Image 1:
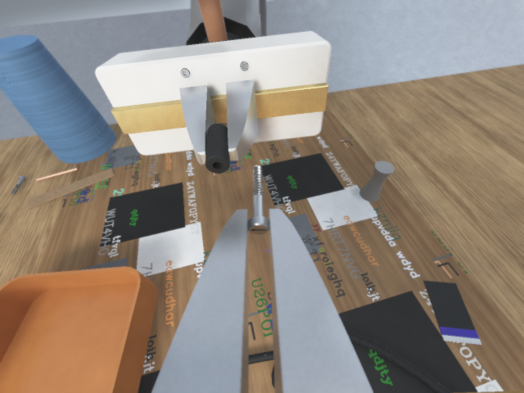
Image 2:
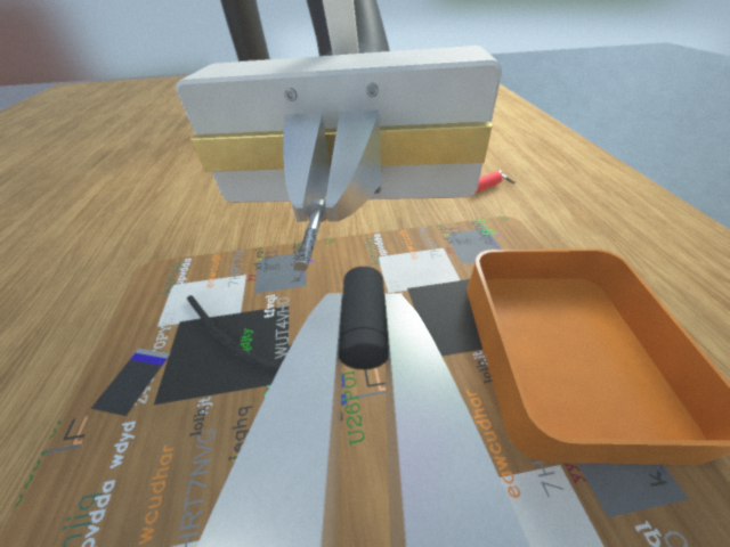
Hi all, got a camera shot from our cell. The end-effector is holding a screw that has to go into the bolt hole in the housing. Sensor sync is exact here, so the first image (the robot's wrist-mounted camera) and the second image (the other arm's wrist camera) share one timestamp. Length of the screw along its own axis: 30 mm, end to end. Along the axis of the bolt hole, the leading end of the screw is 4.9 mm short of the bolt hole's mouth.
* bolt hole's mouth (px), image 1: [217, 165]
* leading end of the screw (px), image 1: [257, 168]
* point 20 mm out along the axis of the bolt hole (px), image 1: [216, 201]
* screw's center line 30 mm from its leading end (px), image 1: [258, 229]
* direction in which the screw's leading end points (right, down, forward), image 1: [-0.02, -0.80, 0.60]
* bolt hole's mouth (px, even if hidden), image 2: [363, 279]
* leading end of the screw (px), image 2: [300, 266]
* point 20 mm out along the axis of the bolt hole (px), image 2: [363, 235]
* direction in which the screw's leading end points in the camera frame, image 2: [-0.07, 0.70, -0.71]
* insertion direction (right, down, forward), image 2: [0.00, 0.70, -0.72]
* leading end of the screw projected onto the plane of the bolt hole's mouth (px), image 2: [298, 278]
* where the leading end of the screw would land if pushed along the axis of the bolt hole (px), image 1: [256, 160]

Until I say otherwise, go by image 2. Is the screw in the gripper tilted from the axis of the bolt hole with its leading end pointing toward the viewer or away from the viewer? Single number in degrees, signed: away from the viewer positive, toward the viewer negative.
+1

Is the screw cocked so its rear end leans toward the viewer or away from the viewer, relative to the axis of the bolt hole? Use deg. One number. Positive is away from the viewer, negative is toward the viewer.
-1

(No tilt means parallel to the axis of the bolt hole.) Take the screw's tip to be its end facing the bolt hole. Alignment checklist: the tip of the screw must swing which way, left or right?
right

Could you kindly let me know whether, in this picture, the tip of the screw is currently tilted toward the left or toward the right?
The tip is tilted toward the left.

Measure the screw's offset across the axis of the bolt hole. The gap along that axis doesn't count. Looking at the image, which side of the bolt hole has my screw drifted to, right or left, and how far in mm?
Left, 18 mm

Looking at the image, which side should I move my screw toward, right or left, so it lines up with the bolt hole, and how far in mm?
Right, 18 mm

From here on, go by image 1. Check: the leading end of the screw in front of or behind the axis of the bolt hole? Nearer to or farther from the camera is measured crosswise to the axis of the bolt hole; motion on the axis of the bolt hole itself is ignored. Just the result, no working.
in front
